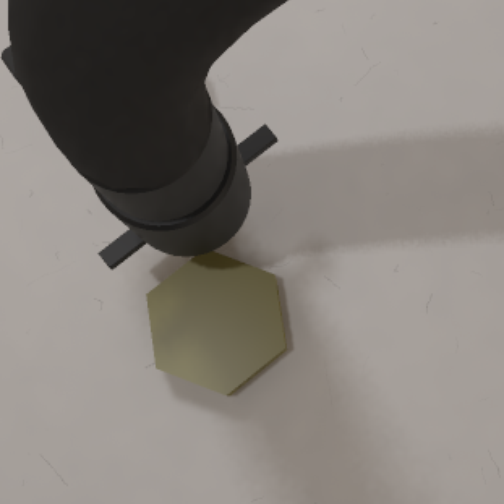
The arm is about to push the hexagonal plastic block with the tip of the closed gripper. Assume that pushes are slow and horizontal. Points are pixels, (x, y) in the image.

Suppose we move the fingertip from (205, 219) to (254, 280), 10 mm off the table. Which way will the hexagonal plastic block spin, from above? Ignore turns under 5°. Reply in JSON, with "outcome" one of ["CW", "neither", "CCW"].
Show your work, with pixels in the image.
In the image, it goes mostly down.
The center of mass is at (217, 322).
The push's line passes right of the center of mass.
Pushing down, right of the center of mass, turns it clockwise.
Answer: {"outcome": "CW"}
